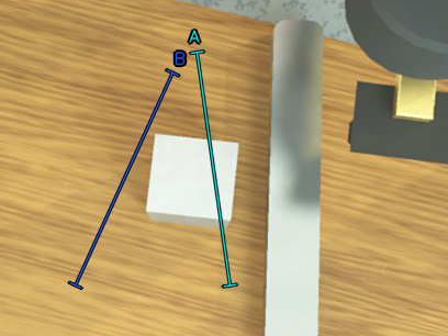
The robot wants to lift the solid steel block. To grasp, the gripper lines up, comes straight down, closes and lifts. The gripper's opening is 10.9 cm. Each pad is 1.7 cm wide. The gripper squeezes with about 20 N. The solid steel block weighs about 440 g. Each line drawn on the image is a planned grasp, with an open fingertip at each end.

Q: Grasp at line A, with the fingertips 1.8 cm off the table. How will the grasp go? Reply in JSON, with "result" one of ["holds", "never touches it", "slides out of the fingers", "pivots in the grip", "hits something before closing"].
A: {"result": "holds"}
